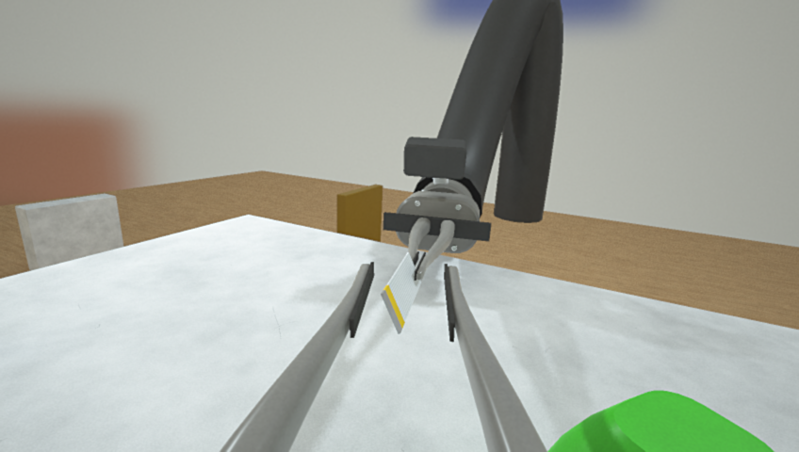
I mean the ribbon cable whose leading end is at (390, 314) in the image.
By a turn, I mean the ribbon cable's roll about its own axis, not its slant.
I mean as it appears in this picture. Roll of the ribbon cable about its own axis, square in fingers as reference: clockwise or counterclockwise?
counterclockwise
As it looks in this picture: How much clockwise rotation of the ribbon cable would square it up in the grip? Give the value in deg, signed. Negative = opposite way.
27
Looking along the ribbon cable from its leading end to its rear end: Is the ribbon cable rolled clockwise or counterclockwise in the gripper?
counterclockwise
